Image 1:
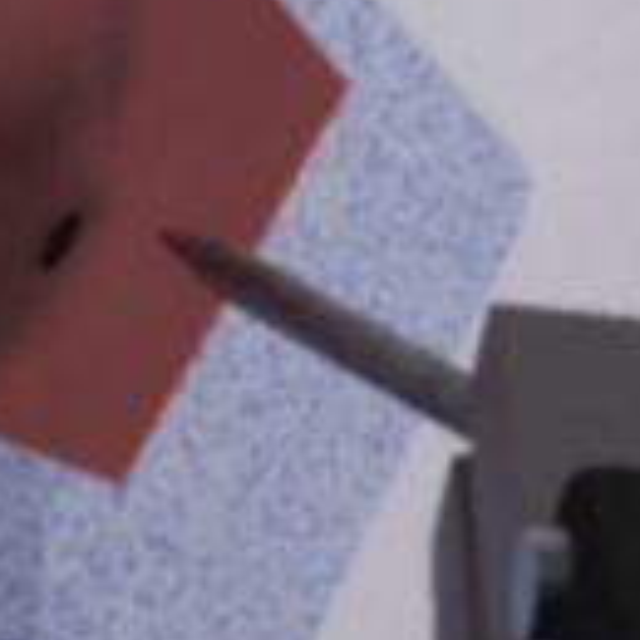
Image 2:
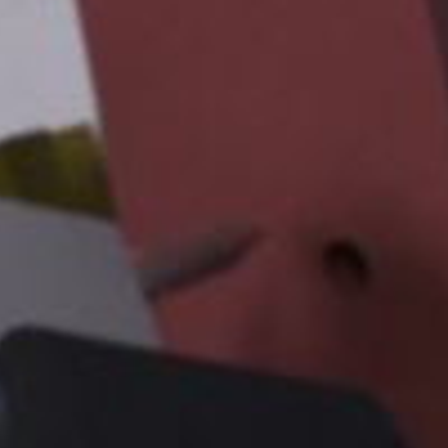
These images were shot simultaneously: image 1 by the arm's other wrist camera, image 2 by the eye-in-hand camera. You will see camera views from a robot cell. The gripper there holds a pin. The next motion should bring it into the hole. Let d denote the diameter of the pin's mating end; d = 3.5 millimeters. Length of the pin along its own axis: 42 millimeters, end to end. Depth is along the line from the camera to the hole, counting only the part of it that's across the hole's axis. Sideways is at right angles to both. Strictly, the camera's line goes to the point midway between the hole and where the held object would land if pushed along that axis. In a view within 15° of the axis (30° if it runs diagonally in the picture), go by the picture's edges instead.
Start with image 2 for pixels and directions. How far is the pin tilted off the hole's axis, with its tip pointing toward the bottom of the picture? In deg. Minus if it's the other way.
-1
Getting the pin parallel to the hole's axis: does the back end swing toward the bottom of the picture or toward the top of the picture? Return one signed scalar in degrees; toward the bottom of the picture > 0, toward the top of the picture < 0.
-1
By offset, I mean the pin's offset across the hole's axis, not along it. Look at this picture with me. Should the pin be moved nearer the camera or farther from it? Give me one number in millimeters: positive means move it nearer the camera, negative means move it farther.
+2.7 mm
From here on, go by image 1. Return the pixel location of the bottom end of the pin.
[159, 231]
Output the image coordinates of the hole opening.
[60, 241]
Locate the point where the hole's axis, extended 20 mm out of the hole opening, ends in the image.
[319, 396]
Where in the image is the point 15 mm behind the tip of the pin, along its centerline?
[351, 340]
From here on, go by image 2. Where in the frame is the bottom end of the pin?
[263, 231]
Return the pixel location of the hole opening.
[345, 268]
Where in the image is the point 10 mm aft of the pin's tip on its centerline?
[179, 263]
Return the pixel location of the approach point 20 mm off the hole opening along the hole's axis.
[177, 334]
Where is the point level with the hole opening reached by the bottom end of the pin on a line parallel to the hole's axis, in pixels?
[295, 219]
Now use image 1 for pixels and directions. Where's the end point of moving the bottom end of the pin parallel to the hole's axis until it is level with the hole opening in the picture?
[110, 203]
